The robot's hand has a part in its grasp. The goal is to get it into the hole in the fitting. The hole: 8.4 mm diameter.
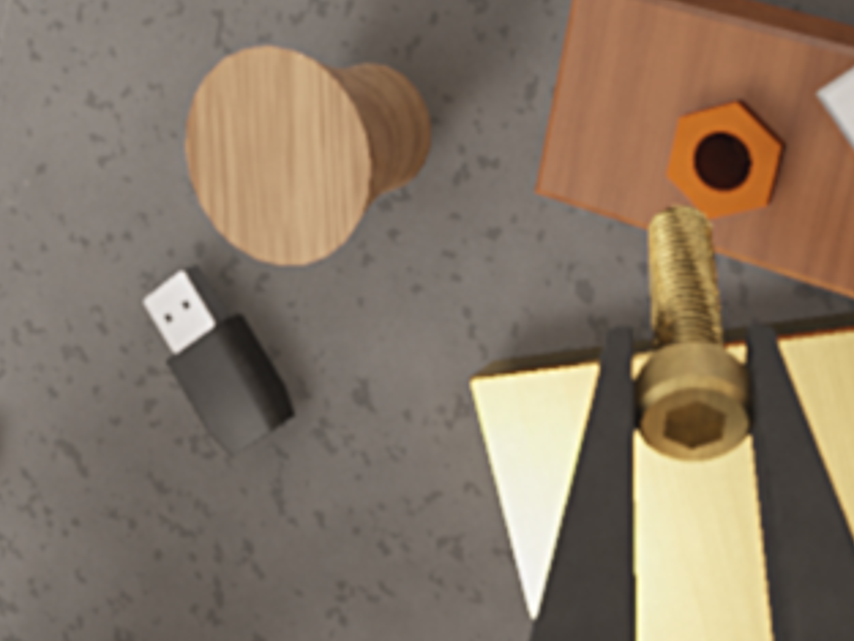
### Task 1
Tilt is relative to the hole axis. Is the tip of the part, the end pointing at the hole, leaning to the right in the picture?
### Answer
No
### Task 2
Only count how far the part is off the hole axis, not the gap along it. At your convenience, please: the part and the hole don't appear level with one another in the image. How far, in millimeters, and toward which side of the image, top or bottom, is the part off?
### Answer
Toward the bottom, 6.4 mm
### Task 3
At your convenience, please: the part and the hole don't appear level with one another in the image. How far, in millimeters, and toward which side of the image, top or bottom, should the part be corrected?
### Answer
Toward the top, 6.4 mm
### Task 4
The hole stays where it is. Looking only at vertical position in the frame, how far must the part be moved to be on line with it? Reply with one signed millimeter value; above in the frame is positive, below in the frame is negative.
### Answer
+6.4 mm
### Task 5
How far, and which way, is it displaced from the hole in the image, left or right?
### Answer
1.5 mm left
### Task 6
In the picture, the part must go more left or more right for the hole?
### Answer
More right
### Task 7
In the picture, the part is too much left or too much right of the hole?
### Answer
Too much left
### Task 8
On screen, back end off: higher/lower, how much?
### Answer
Lower, 22.2°
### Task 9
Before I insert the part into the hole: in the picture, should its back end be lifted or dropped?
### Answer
Lifted
